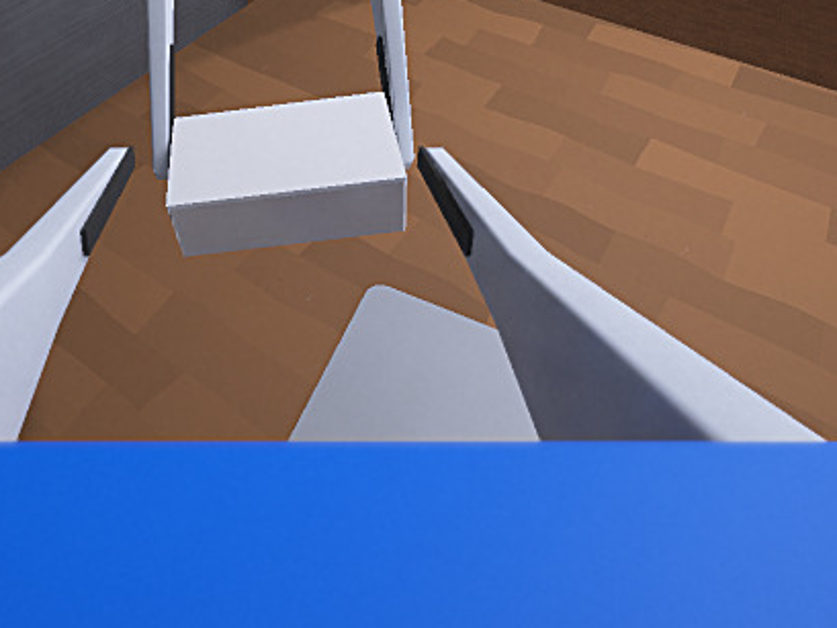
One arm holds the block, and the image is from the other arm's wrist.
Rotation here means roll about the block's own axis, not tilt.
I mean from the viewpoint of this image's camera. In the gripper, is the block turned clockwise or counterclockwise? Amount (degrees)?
6.2 degrees counterclockwise
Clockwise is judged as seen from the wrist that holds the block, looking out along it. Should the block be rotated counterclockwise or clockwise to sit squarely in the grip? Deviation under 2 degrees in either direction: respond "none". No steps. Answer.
Counterclockwise
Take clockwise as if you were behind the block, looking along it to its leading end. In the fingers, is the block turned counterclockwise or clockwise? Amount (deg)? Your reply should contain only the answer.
6.2 degrees clockwise
